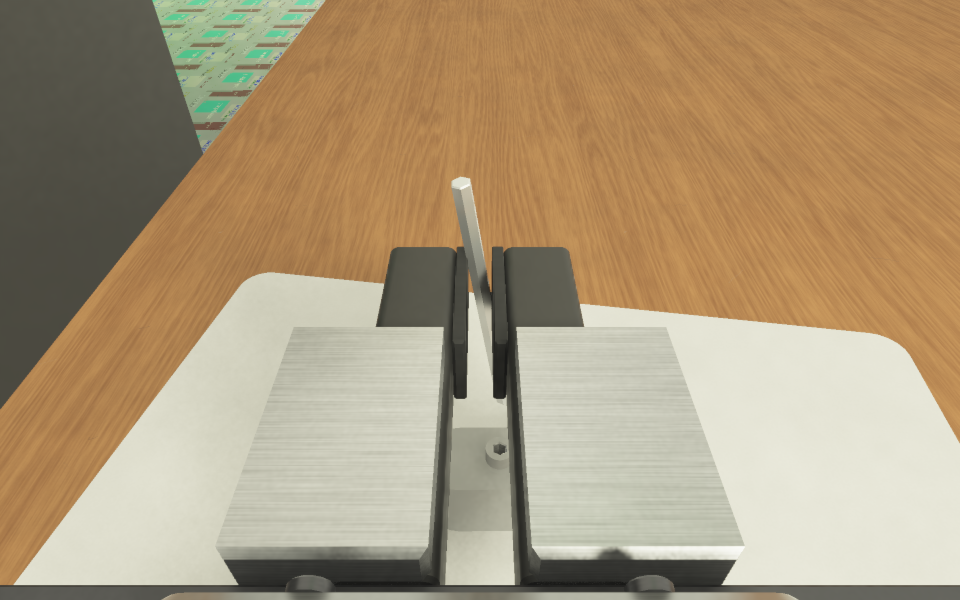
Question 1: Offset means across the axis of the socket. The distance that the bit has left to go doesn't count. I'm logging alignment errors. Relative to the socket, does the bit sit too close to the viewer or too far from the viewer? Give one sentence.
It sits too close to the viewer.

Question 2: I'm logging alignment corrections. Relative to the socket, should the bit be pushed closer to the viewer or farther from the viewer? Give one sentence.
It should be pushed farther from the viewer.

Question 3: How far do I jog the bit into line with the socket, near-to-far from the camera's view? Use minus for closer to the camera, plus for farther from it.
+6.4 mm

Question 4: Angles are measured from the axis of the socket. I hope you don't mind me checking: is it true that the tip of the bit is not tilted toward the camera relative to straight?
Yes

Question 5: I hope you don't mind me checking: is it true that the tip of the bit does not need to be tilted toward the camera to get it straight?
No

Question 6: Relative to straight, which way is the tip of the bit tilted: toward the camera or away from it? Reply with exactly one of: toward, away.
away

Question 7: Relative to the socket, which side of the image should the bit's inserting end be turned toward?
Left

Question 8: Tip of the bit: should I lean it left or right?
Left.
